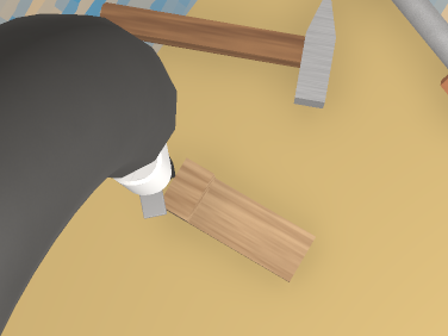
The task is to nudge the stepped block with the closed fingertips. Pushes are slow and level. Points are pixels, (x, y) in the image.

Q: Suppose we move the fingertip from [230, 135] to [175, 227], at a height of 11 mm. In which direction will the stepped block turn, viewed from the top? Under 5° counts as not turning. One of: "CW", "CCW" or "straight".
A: CCW
